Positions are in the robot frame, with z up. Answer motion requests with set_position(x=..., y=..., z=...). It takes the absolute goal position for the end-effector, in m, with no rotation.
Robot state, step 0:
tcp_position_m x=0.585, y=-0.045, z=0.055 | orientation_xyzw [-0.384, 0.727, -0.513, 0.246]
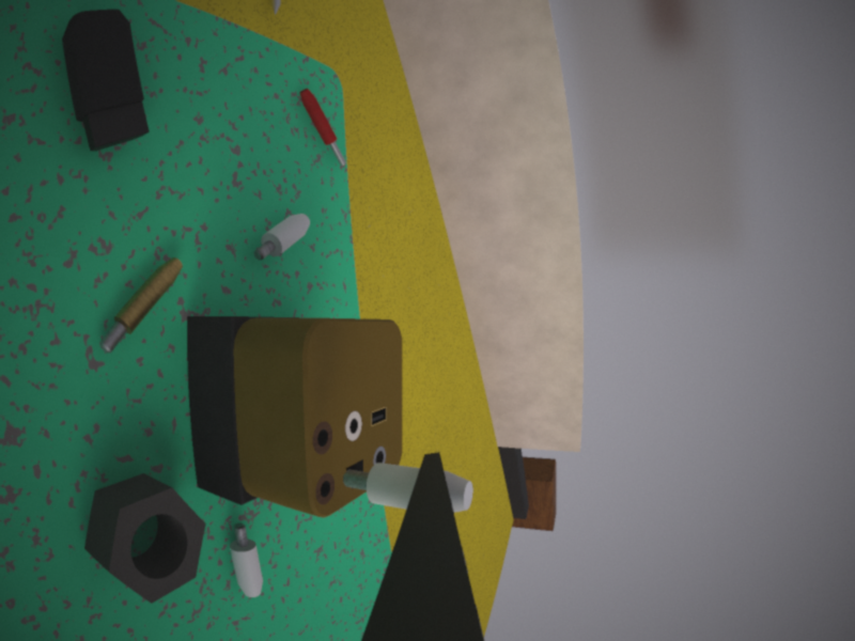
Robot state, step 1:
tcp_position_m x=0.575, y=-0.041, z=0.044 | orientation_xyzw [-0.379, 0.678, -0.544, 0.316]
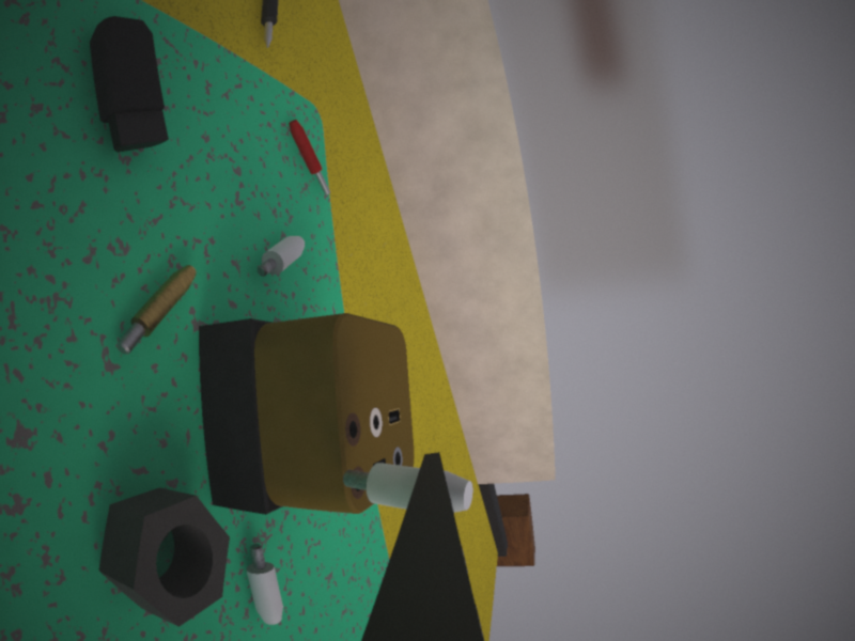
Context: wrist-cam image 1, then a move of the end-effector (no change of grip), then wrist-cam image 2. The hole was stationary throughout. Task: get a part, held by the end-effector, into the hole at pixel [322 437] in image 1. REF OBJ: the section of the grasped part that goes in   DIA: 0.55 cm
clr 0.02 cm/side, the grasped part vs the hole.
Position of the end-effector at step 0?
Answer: x=0.585, y=-0.045, z=0.055
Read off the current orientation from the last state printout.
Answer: [-0.379, 0.678, -0.544, 0.316]
